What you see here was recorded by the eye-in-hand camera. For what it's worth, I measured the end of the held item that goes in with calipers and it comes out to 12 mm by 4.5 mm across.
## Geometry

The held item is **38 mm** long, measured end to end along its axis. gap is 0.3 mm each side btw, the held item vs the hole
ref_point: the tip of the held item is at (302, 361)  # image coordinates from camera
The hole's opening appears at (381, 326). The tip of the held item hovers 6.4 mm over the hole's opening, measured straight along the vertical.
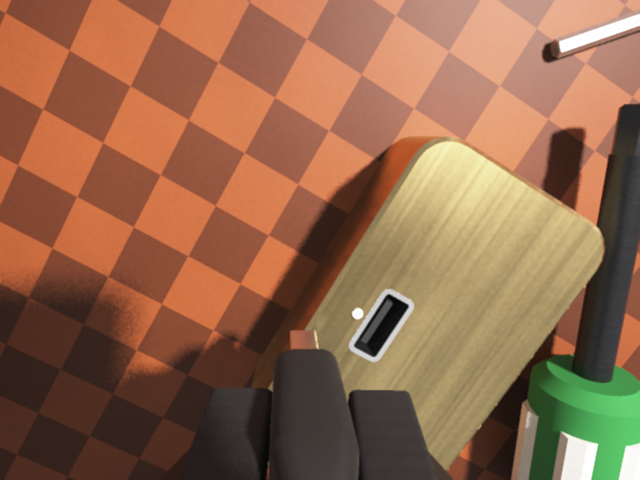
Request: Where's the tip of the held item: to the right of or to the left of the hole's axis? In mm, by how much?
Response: 16 mm left

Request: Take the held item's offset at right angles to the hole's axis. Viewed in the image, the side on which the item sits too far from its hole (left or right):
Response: Left

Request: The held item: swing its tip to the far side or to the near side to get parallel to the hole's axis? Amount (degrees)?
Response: 1° to the near side

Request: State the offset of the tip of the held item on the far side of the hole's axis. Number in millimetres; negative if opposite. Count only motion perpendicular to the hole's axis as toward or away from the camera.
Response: 1

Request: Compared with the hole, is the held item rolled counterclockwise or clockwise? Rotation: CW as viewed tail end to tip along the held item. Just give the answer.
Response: counterclockwise

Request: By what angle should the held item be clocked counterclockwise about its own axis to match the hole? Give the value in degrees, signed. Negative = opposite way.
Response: -29

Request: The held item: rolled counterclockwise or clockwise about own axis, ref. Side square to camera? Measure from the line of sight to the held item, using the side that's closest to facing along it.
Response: clockwise

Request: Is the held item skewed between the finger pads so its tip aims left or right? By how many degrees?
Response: 4° left

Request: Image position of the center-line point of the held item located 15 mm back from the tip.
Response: (306, 409)

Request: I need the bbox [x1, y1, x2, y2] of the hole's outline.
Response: [352, 292, 410, 358]

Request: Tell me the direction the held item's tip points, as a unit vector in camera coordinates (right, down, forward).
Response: [-0.08, -0.21, 0.98]

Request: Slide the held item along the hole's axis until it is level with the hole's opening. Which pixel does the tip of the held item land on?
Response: (302, 345)
